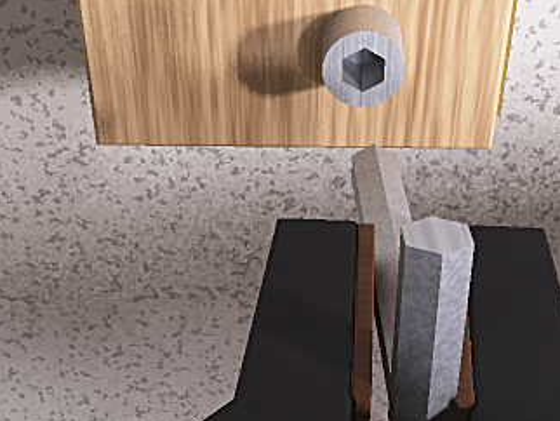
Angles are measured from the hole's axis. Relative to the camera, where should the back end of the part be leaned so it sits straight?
Away from the camera
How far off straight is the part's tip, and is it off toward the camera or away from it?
6.3°, away from the camera
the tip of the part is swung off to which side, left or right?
left
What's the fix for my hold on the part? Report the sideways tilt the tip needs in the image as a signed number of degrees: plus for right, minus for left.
3.7°
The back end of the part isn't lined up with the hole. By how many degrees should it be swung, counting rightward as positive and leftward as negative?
-3.7°
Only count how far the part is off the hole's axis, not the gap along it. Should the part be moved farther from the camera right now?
No
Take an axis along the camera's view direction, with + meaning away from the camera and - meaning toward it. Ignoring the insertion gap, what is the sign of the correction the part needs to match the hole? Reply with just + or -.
-
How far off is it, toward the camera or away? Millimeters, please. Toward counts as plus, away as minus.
-4.0 mm
